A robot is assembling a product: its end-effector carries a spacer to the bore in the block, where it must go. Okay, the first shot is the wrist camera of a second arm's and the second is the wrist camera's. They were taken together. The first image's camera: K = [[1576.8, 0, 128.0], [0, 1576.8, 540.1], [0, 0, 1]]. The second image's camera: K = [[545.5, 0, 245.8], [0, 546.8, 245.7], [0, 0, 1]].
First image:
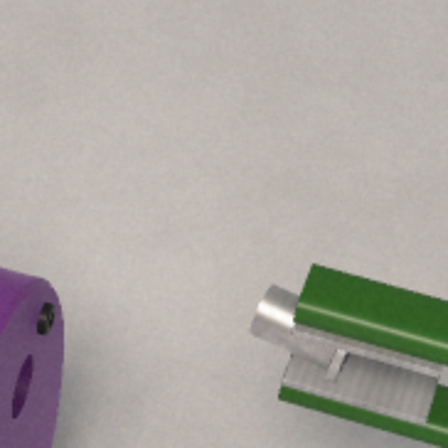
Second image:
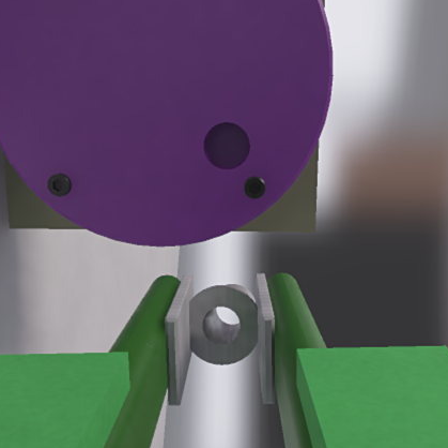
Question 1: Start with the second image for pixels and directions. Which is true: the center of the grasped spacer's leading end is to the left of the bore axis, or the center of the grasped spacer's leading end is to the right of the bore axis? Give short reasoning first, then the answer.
Leading end at [232, 308], bore at [226, 146]
Gap along the axis ≈ 41.2 mm
Pushed straight in, it lands at [234, 264]
Its miss has a component of 7.1 px to the right
Scale that way ≈ 3.34 px/mm
Offset = 7.1 / 3.34 = 2.1 mm
So: right
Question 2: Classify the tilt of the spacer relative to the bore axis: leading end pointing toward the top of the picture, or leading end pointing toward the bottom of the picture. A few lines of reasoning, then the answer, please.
Leading end at [232, 308]
20 mm back along its center line: [221, 325]
If it were straight, that would be at [230, 341]
The difference has a component of 15.8 px toward the top of the picture
At about 4.82 px/mm, that's 15.8 / 4.82 = 3.3 mm
Its back end leans asin(3.3 / 20) = 9° that way, so its leading end points toward the bottom of the picture
So: down
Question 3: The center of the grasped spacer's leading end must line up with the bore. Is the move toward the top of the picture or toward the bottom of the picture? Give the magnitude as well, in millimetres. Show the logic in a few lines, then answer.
Leading end at [232, 308], bore at [226, 146]
Gap along the axis ≈ 41.2 mm
Pushed straight in, it lands at [234, 264]
Its miss has a component of 118.7 px toward the bottom of the picture
Scale that way ≈ 3.32 px/mm
Offset = 118.7 / 3.32 = 35.8 mm
So: up, 35.8 mm
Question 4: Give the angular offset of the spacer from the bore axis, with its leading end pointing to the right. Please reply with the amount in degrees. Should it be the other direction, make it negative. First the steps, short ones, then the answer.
Leading end at [232, 308]
20 mm back along its center line: [221, 325]
If it were straight, that would be at [230, 341]
The difference has a component of 8.6 px to the left
At about 5.09 px/mm, that's 8.6 / 5.09 = 1.7 mm
Its back end leans asin(1.7 / 20) = 5° that way, so its leading end points to the right
So: 5
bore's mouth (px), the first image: [22, 386]
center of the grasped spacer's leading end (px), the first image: [261, 308]
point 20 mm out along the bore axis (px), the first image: [116, 411]
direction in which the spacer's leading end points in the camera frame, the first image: [-0.89, -0.44, 0.14]
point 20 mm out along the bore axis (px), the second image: [224, 148]
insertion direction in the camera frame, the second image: [-0.01, -0.21, 0.98]
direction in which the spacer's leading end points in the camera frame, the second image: [0.08, -0.05, 1.00]
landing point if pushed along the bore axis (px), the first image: [76, 260]
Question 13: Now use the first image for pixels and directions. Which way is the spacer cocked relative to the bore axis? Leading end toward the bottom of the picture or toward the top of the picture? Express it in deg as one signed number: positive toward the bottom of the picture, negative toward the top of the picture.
-10
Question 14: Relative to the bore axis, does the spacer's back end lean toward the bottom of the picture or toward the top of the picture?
down
